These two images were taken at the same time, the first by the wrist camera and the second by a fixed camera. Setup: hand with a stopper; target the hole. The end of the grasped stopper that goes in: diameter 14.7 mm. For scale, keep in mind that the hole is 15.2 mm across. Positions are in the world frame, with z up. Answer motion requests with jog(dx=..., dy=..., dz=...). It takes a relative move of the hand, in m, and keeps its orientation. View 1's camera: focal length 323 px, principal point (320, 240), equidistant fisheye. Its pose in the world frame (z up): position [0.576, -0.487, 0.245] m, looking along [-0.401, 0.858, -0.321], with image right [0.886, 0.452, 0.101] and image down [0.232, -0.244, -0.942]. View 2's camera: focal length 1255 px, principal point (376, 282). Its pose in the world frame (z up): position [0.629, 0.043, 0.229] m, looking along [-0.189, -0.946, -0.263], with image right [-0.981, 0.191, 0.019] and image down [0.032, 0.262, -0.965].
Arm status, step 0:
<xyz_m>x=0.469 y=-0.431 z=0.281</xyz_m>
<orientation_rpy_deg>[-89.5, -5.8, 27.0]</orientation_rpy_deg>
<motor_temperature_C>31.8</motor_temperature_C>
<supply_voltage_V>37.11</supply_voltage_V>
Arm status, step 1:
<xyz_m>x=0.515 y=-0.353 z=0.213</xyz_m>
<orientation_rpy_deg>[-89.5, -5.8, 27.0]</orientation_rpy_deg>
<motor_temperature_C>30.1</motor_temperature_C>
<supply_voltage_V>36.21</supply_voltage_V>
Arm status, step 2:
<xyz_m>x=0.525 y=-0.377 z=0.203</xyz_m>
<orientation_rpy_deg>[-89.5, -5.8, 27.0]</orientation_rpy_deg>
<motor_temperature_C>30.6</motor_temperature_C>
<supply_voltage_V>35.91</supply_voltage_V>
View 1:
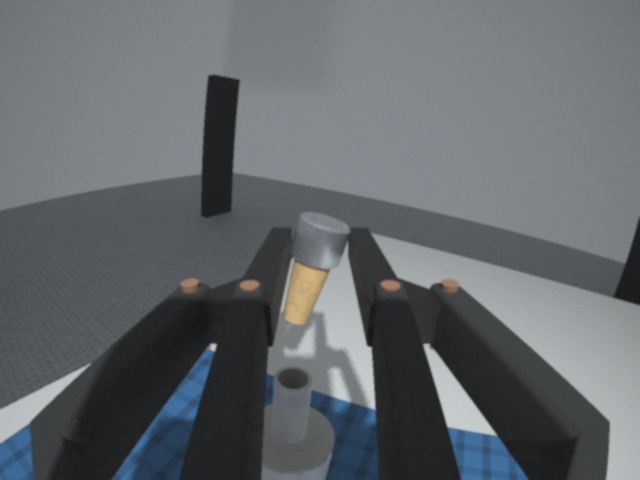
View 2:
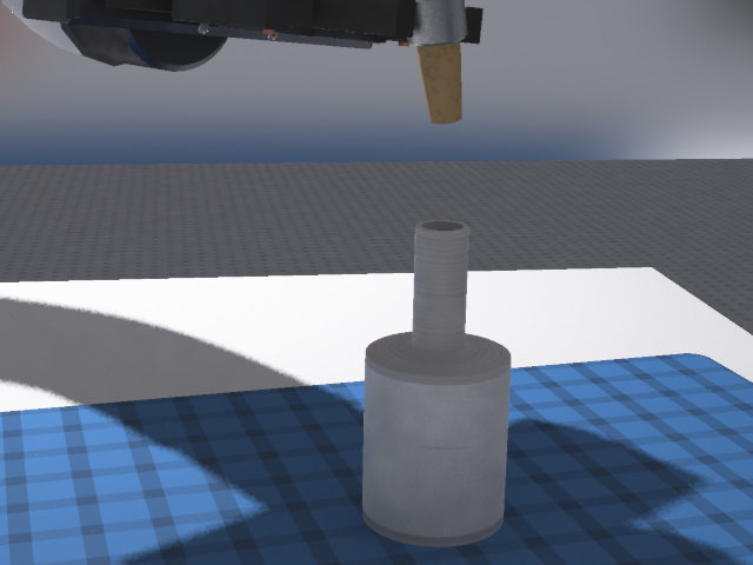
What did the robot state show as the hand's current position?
x=0.525 y=-0.377 z=0.203
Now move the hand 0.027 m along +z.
jog(dx=0.000, dy=0.000, dz=0.027)
